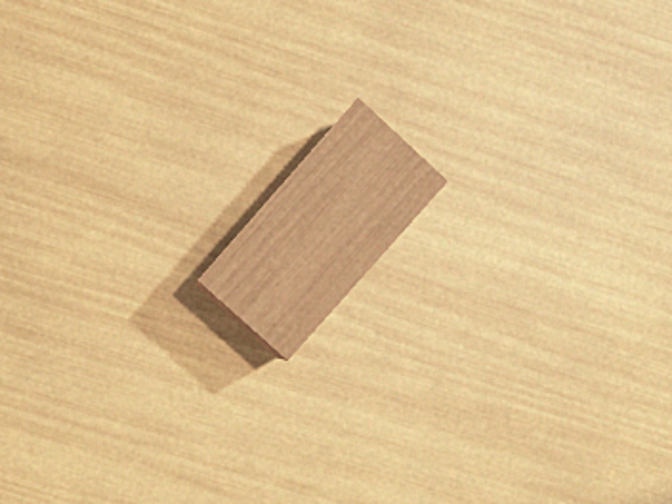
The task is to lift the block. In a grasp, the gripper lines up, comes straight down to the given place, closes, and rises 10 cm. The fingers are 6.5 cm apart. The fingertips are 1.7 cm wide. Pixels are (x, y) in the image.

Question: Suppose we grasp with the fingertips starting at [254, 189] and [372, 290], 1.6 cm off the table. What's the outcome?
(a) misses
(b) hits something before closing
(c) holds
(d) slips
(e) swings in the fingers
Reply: c
